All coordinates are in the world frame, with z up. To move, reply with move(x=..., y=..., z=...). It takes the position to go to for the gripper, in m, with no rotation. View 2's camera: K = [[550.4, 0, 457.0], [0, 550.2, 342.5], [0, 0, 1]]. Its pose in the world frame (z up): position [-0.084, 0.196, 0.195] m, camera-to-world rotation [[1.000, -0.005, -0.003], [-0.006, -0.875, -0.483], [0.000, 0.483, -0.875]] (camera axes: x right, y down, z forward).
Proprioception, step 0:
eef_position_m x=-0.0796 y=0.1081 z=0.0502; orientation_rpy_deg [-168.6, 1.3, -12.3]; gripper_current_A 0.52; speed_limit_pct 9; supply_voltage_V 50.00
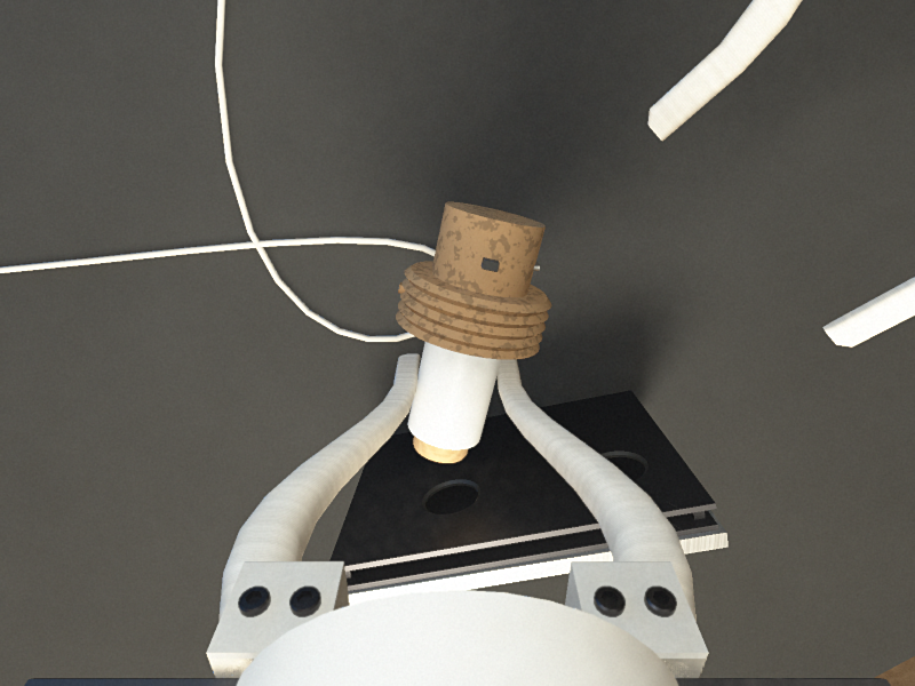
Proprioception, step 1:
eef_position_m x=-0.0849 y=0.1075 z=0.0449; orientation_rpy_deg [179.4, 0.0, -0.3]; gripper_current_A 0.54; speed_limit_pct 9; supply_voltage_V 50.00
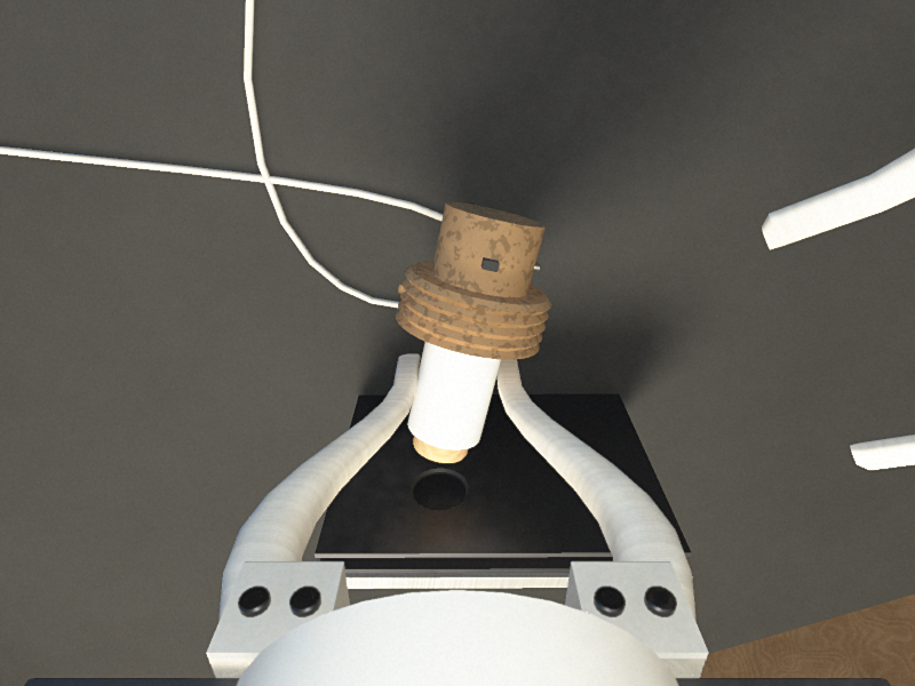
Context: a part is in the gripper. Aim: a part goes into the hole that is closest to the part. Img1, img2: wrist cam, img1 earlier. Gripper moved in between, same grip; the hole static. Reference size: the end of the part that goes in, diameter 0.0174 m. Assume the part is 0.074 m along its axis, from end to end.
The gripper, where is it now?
x=-0.0849 y=0.1075 z=0.0449
